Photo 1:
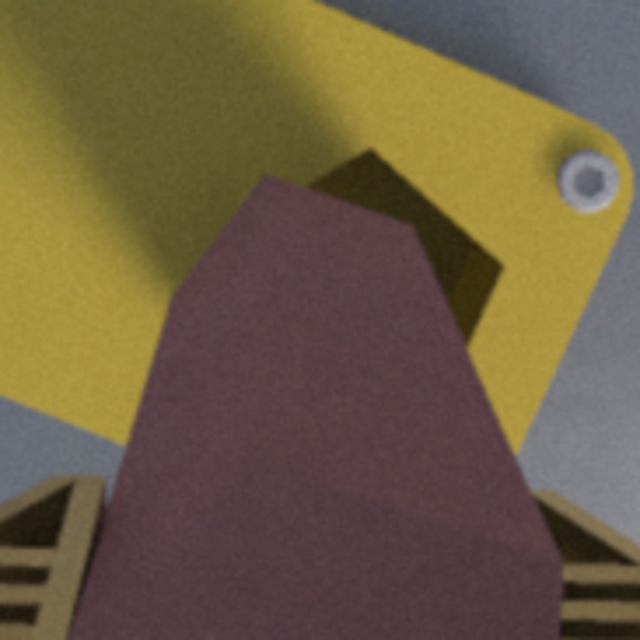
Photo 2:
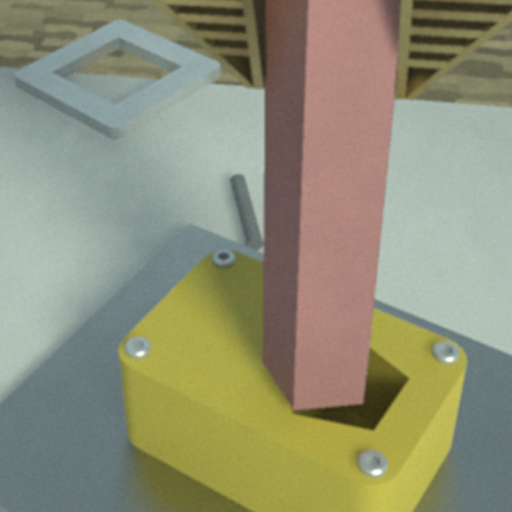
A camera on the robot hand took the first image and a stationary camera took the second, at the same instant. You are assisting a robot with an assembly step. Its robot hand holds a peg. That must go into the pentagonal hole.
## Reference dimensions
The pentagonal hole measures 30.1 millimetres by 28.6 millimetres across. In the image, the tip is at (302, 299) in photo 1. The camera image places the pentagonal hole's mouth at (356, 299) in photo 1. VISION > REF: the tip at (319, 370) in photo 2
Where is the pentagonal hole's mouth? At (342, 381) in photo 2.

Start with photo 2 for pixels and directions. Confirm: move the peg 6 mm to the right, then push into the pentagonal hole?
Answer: No. Turn the peg 21.4° clockwise, as seen from its back end. Then make that move, and guide it straight in.
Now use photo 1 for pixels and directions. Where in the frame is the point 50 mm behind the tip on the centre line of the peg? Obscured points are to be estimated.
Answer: (309, 415)
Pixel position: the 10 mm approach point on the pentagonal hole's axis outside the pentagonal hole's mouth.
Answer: (360, 316)
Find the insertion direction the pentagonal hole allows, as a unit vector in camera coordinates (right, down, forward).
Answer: [-0.03, -0.23, 0.97]
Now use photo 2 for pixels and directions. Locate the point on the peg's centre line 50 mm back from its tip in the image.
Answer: (328, 206)
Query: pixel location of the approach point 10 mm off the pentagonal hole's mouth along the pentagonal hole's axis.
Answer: (344, 351)
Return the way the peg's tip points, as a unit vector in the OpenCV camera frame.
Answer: [0.05, 0.78, 0.62]
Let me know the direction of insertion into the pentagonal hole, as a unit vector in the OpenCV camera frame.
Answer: [0.04, 0.79, 0.61]
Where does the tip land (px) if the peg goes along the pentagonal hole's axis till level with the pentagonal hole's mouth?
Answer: (318, 376)
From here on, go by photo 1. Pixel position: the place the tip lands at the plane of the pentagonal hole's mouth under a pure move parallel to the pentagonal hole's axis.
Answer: (302, 296)
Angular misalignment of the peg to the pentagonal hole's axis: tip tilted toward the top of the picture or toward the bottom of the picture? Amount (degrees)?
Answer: up, 1.0°
